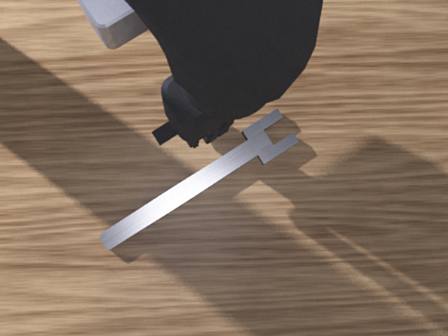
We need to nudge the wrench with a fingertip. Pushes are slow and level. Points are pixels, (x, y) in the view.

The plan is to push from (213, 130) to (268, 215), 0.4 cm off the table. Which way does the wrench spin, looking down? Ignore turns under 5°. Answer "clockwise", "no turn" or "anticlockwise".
clockwise
